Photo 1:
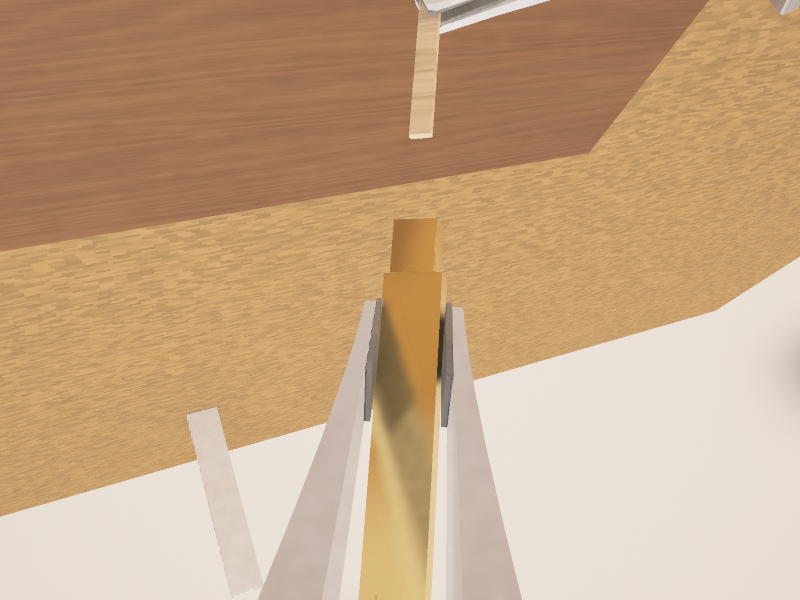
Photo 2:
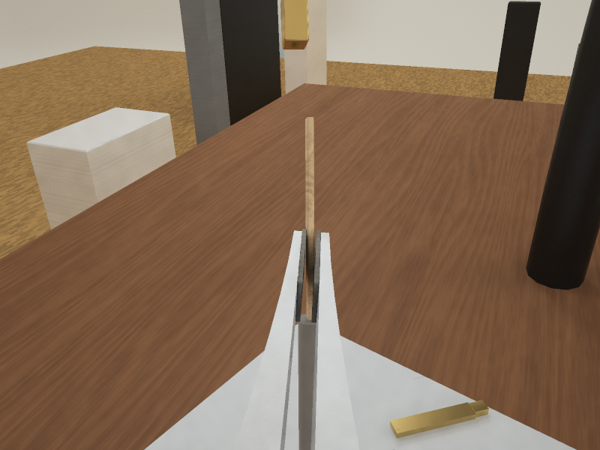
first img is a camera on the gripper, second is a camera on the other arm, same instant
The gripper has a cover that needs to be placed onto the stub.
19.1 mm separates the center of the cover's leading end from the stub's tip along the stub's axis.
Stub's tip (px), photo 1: (420, 136)
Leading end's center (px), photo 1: (419, 223)
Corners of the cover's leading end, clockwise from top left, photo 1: (393, 218), (438, 216), (444, 228), (400, 229)
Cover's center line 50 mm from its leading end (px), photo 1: (403, 461)
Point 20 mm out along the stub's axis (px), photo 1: (414, 219)
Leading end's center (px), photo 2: (295, 45)
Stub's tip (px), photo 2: (309, 118)
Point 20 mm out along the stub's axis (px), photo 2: (309, 41)
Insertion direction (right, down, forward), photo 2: [0.01, 1.00, 0.08]
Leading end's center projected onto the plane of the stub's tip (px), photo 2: (295, 118)
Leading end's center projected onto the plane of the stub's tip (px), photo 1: (424, 144)
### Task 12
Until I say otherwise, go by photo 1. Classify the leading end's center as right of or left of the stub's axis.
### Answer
Right
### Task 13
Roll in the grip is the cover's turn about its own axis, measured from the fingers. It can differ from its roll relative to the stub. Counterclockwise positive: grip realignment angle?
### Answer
-14°
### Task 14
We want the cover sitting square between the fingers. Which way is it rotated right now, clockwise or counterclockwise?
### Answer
Right now it's rotated counterclockwise, by 14°.
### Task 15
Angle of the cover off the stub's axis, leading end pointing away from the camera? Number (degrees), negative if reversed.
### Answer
-1
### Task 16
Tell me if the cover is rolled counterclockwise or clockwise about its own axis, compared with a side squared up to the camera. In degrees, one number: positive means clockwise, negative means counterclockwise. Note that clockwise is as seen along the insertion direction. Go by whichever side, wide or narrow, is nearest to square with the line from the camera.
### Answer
-14
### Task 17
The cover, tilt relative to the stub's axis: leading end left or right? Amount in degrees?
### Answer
0 degrees
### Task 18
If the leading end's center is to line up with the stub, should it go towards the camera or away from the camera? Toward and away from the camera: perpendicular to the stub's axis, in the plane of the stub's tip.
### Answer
Towards
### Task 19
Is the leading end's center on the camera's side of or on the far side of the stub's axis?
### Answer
Far side
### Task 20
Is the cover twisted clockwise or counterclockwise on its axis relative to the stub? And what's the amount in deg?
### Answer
Clockwise, 1 degree
